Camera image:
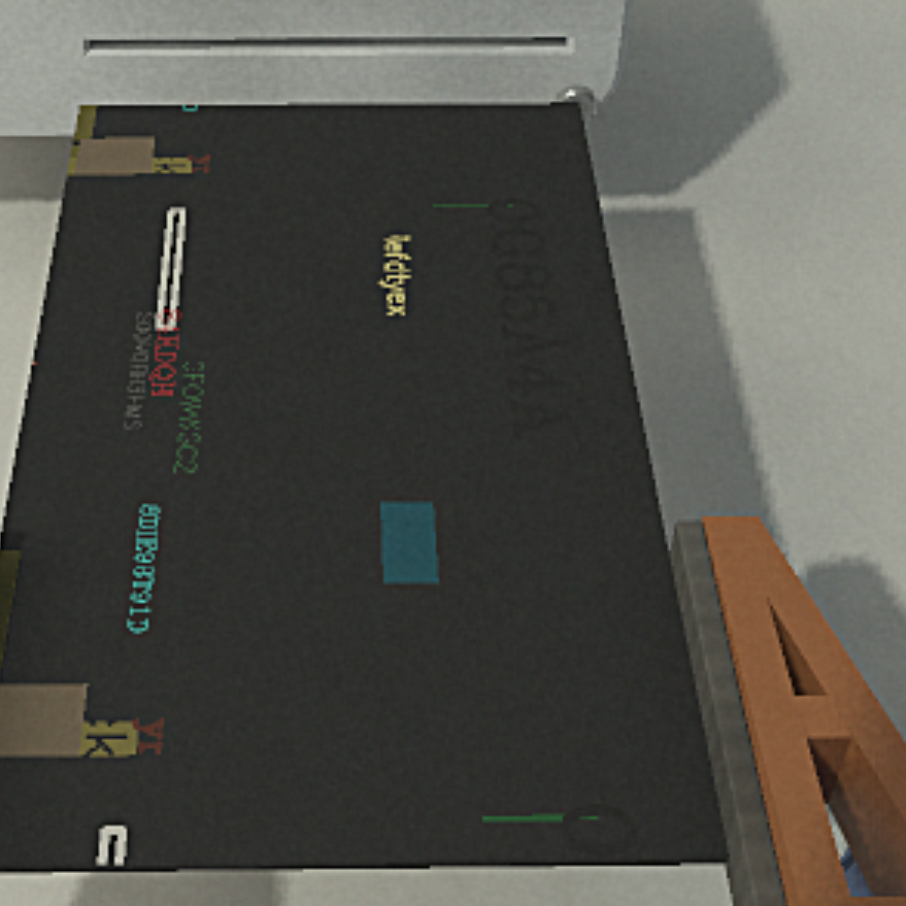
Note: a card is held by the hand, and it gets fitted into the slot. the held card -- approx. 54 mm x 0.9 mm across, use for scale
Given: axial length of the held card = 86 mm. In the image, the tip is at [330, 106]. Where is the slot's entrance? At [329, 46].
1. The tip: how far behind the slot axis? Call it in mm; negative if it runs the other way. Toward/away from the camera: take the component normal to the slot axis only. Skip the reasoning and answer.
0
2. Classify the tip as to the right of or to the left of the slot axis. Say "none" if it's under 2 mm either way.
none
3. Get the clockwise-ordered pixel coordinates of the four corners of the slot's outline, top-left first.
[97, 43], [559, 40], [558, 49], [98, 52]
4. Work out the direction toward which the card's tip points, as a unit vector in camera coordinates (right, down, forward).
[-0.01, -0.65, 0.76]
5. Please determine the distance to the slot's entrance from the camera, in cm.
18.7 cm
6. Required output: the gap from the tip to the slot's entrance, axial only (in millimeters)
11 mm
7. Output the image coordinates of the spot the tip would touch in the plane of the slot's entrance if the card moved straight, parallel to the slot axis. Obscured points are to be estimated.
[329, 47]
